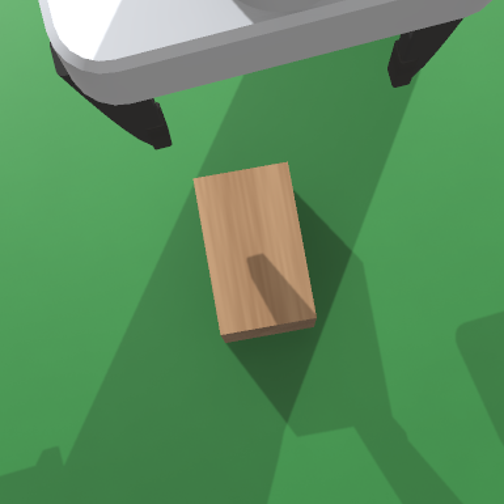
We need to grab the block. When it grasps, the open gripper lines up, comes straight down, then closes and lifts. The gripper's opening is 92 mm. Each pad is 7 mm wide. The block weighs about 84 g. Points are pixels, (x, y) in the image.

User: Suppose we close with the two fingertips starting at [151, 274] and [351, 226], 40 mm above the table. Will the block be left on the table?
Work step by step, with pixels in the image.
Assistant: Way in: clear.
The fingers overlap it by 6 mm from their tips.
Width at the pads: 42 mm
Once gripped, the pads press on it head-on.
Weight: about 84 g
Center of mass: [255, 255], 1 mm horizontally from the middle of where it's gripped
The pads can hold that.
Answer: No.
